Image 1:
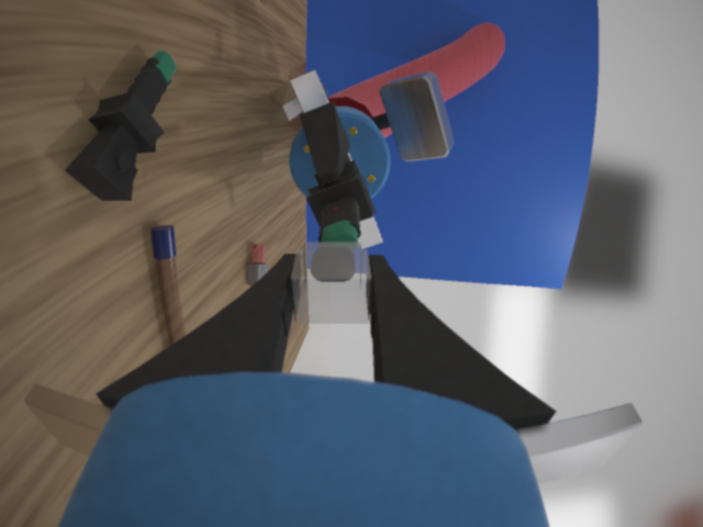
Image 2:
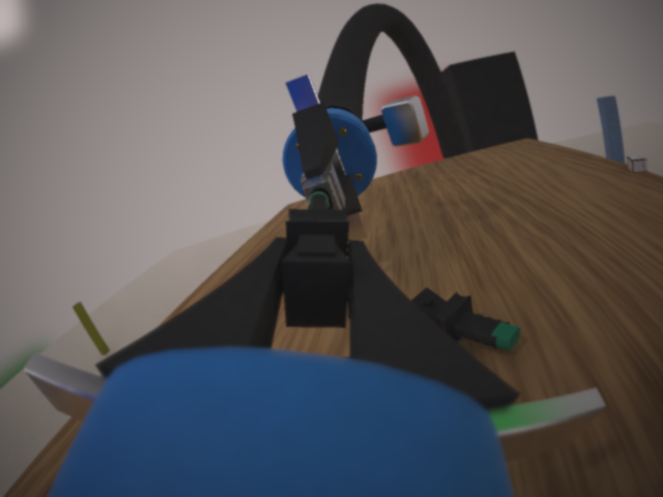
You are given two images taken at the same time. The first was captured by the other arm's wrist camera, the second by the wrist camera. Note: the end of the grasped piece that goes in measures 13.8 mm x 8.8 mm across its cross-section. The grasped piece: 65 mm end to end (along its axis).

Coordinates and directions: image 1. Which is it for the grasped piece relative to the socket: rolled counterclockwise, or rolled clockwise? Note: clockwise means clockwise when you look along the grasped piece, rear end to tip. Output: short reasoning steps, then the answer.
Across its tip, its midline runs from (322, 251) to (356, 240)
Matched to the socket, that would run from (321, 246) to (357, 246)
So it's rolled about 21° clockwise
=> Clockwise
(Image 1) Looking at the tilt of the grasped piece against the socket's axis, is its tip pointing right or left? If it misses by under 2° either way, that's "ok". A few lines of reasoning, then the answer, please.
Tip at (339, 246)
50 mm back along its center line: (340, 193)
If it were straight, that would be at (340, 198)
The difference has a component of 0.2 px left
At about 2.05 px/mm, that's 0.2 / 2.05 = 0.1 mm
Its rear end leans asin(0.1 / 50) = 0° that way
=> ok
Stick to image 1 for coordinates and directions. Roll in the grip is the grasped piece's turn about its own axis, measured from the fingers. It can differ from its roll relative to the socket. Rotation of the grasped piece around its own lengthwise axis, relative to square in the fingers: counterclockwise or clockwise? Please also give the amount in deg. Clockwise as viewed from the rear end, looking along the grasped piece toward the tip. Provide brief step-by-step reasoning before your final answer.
Across its tip, its midline runs from (322, 251) to (356, 240)
Square in the fingers, that would run from (322, 251) to (356, 240)
So it's rolled about 0°
=> 0°
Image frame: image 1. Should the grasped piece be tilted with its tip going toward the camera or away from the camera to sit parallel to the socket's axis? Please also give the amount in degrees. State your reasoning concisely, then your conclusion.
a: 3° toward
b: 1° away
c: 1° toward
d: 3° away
Tip at (339, 246)
50 mm back along its center line: (340, 193)
If it were straight, that would be at (340, 198)
The difference has a component of 5.6 px toward the camera
At about 1.92 px/mm, that's 5.6 / 1.92 = 2.9 mm
Its rear end leans asin(2.9 / 50) = 3° that way, so its tip points away from the camera
=> a
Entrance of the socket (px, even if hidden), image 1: (333, 258)
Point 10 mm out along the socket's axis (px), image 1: (333, 245)
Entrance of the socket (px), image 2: (321, 201)
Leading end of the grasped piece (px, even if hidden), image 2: (318, 205)
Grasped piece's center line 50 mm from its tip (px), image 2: (316, 266)
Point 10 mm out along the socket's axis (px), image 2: (320, 209)
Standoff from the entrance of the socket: 9.5 mm
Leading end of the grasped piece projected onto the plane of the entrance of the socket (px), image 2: (319, 197)
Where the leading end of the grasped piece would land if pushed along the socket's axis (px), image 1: (339, 259)
